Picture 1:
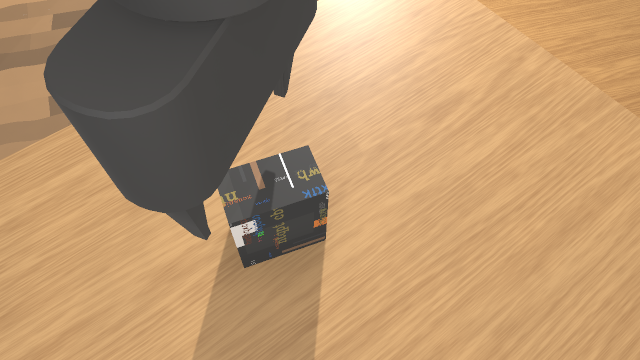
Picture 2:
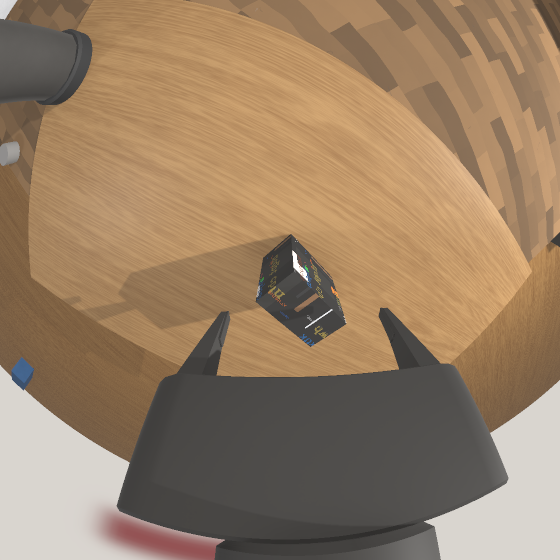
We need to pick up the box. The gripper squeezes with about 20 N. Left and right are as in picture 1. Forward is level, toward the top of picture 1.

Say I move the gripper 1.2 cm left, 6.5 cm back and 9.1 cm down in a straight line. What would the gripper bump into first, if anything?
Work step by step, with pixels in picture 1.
Path of the gripper's tip: [245, 157] to [235, 311]
Height above the table: 9.4 cm to 0.2 cm
After 5.2 cm, a finger hits the box at [279, 153].
Answer: The box
